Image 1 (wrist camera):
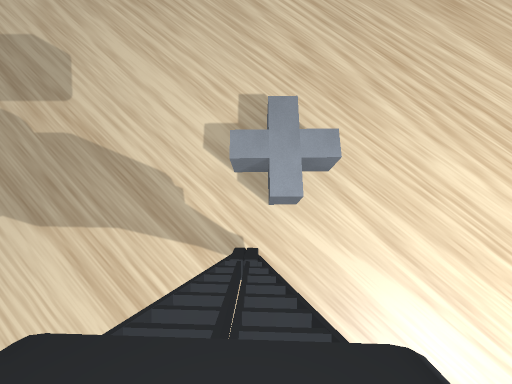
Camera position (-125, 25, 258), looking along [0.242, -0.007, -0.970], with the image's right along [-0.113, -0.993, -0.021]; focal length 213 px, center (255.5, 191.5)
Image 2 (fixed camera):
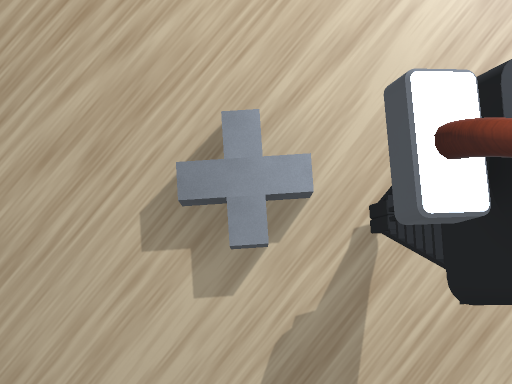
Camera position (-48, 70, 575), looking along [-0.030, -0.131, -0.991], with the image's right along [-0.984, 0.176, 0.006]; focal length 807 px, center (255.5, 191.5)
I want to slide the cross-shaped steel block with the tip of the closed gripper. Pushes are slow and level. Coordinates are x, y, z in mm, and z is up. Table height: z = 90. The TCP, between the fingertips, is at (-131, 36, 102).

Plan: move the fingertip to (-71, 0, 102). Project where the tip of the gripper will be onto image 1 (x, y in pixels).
(284, 170)

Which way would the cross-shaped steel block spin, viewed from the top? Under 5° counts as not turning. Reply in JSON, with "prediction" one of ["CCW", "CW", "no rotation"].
{"prediction": "CCW"}
